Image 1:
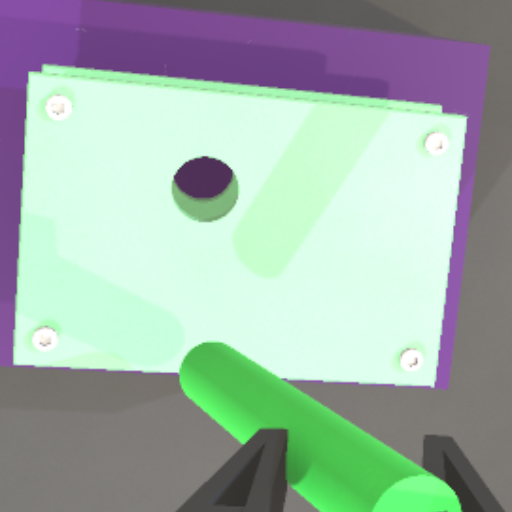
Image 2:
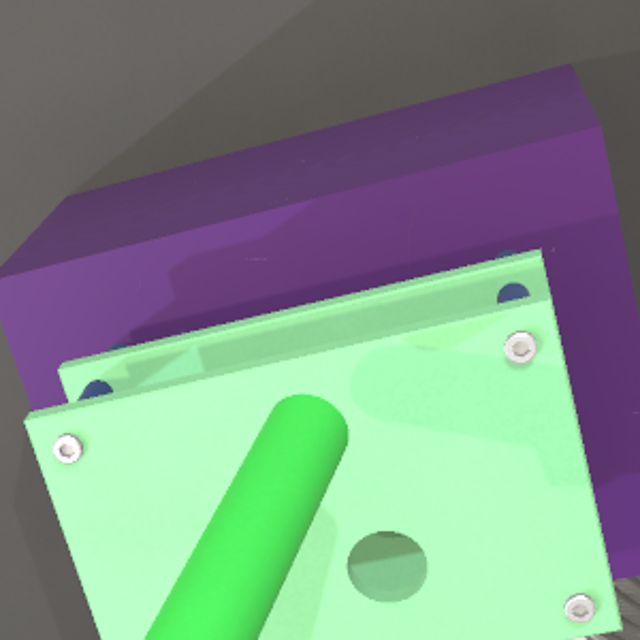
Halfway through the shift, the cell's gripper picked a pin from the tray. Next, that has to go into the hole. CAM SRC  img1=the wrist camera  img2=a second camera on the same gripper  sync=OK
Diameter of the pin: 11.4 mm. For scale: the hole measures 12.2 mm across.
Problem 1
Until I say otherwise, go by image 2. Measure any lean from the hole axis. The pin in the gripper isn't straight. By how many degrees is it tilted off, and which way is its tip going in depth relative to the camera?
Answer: 10.8°, tip toward the camera
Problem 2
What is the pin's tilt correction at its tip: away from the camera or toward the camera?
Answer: The tip needs 10.8° away from the camera.
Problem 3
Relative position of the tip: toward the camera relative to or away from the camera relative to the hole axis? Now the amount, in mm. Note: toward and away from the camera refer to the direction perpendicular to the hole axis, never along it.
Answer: 27.1 mm toward
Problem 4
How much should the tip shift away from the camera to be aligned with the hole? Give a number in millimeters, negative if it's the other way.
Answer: 27.1
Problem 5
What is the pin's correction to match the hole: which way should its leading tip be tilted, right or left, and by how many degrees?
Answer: Left, 9.7 degrees
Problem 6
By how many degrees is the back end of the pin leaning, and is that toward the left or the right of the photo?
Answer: 9.7°, toward the left.
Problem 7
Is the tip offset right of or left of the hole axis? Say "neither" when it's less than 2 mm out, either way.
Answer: Left
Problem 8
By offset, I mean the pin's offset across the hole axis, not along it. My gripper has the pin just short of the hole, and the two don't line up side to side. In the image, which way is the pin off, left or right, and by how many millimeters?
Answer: Left, 13.6 mm
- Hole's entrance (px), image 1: (205, 189)
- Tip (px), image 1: (211, 373)
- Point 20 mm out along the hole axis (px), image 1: (207, 208)
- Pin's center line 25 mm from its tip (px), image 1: (252, 403)
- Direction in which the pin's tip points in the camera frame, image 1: [-0.42, -0.11, 0.90]
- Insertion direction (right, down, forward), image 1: [-0.19, -0.21, 0.96]
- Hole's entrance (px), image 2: (387, 567)
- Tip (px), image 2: (308, 430)
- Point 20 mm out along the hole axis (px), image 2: (383, 632)
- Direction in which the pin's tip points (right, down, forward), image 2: [0.31, -0.53, 0.79]
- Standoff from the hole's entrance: 15.6 mm
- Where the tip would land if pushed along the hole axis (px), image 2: (316, 390)
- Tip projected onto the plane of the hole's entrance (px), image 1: (209, 348)
